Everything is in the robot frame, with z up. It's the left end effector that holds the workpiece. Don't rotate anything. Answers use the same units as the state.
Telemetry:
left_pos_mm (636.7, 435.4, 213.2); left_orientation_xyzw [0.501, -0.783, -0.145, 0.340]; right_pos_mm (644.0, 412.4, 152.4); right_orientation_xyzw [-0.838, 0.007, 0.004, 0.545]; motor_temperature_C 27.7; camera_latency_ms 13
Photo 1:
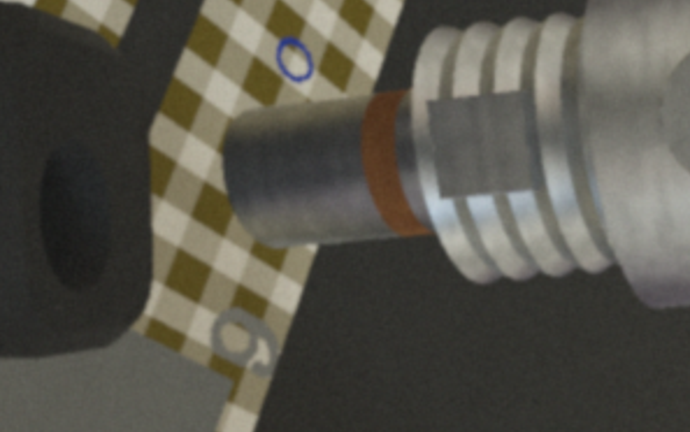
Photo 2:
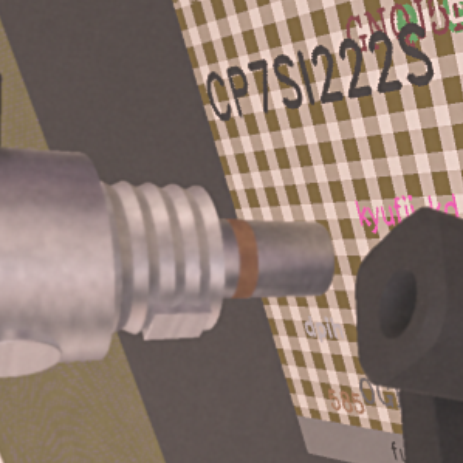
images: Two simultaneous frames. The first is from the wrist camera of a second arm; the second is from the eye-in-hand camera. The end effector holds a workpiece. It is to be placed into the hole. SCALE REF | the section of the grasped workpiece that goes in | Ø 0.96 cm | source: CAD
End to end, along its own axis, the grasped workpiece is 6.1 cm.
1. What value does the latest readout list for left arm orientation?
[0.501, -0.783, -0.145, 0.340]
